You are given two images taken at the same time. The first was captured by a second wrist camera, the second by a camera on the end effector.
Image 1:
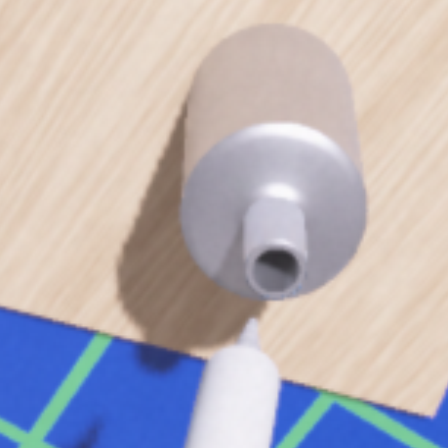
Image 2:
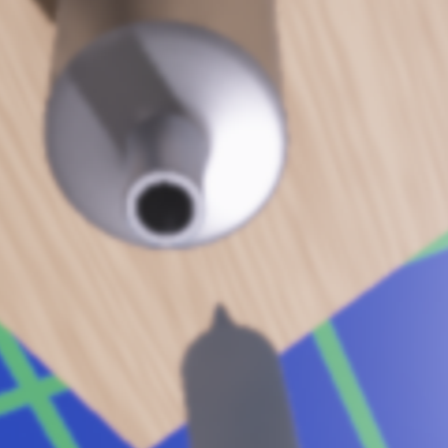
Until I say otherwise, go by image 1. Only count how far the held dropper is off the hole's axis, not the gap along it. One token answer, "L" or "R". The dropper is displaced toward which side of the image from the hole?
L
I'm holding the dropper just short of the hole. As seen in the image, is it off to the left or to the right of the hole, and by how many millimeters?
To the left, 3.9 mm
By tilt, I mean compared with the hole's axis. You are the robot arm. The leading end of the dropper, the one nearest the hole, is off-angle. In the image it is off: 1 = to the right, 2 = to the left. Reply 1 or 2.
1
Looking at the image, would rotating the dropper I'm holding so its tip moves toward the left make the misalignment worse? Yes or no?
No
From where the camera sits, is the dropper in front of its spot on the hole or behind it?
in front
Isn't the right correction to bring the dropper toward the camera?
No
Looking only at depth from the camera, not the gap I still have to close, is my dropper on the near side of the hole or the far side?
It's on the near side.
